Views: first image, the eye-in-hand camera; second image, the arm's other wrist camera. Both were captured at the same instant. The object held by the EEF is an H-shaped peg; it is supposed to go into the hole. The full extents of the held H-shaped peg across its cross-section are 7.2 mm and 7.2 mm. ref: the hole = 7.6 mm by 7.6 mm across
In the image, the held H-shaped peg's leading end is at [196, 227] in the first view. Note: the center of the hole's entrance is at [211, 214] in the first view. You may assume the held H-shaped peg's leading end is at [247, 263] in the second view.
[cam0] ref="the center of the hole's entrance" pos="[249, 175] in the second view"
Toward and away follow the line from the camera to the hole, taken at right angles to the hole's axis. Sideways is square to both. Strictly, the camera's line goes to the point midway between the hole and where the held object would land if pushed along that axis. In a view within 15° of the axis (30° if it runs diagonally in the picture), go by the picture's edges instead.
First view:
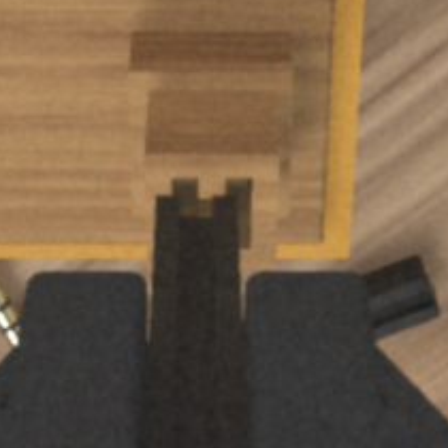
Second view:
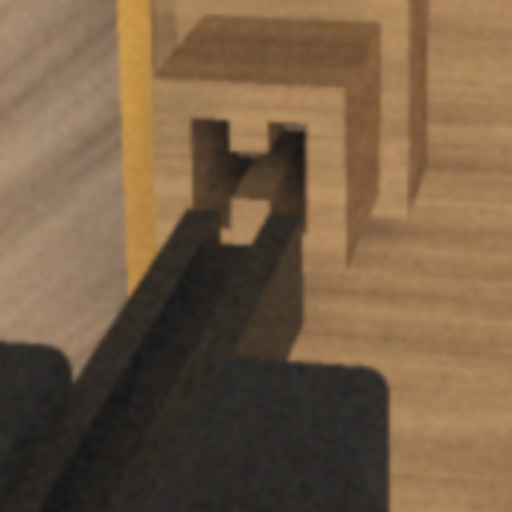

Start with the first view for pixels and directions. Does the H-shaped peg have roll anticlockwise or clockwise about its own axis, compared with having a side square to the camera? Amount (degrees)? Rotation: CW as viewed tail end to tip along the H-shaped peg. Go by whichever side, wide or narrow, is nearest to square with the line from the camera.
0 degrees
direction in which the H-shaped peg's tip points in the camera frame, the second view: [0.15, -0.31, 0.94]
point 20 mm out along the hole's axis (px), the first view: [213, 325]

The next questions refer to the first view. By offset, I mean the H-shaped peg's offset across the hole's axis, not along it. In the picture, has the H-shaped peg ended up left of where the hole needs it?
Yes

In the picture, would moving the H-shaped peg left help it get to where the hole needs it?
No

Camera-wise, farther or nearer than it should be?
Nearer

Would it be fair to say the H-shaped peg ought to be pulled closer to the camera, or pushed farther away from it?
pushed
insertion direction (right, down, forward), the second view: [0.15, -0.31, 0.94]
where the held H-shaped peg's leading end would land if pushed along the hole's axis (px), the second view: [272, 217]
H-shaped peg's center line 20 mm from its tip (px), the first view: [196, 348]
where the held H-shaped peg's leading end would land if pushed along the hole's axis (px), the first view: [196, 188]

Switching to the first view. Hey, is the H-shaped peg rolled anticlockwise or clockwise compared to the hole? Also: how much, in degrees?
0 degrees
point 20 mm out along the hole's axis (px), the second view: [174, 300]
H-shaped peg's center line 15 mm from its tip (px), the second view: [189, 368]
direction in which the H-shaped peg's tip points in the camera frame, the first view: [0.00, -0.53, 0.85]

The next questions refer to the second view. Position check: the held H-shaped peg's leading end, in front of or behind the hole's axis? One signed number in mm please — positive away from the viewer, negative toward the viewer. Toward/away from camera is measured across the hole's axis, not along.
1.7

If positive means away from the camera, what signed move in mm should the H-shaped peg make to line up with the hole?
-1.7 mm
